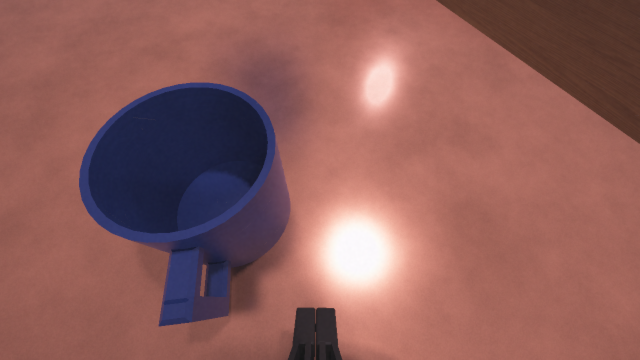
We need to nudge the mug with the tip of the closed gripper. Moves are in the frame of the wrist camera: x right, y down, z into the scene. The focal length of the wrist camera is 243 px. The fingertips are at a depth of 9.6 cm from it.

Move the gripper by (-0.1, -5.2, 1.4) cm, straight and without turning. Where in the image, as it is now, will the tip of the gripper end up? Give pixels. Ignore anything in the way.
(313, 182)

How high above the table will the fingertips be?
7.1 cm

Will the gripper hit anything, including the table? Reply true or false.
false
